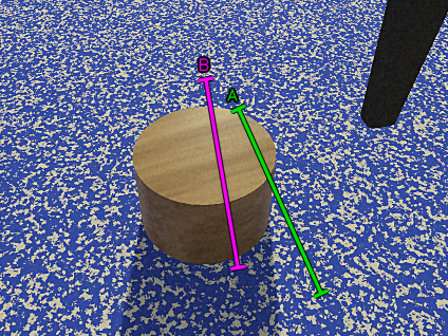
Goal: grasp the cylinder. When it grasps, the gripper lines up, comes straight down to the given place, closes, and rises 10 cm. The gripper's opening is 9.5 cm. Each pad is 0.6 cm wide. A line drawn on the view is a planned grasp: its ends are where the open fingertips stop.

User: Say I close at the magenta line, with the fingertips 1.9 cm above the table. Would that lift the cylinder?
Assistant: Yes.
